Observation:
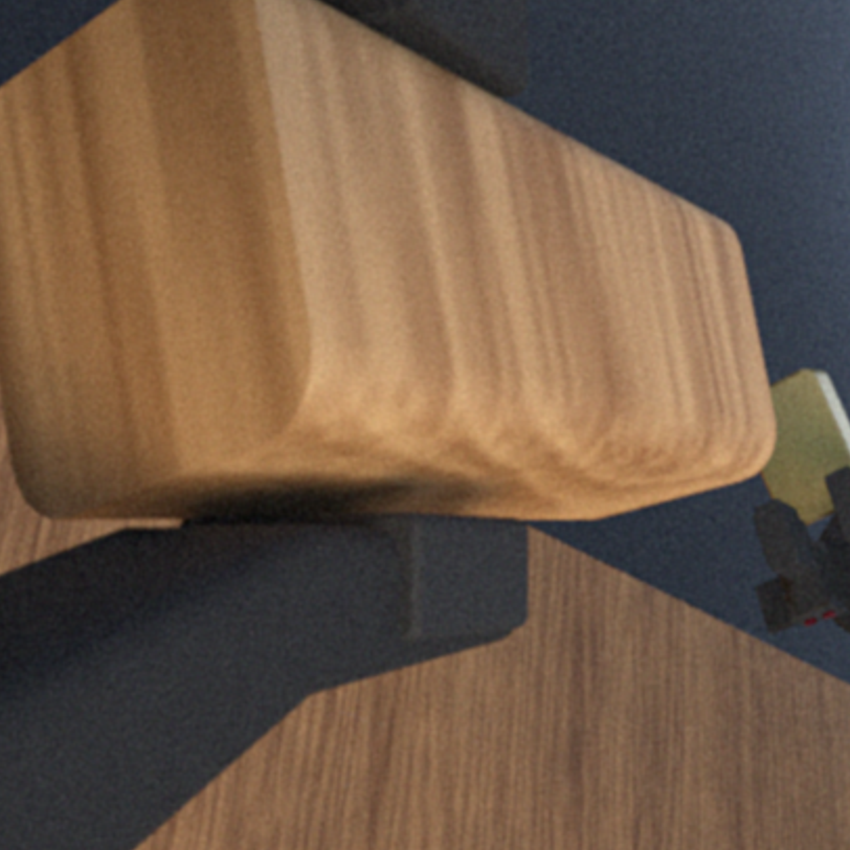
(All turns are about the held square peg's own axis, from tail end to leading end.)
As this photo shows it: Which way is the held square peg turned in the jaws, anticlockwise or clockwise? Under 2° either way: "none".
anticlockwise

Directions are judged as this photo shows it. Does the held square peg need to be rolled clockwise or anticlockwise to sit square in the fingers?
clockwise

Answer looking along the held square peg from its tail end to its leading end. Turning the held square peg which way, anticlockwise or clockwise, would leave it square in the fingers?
clockwise

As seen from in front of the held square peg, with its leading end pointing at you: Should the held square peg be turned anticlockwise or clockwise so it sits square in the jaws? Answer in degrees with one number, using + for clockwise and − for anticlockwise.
-11.7
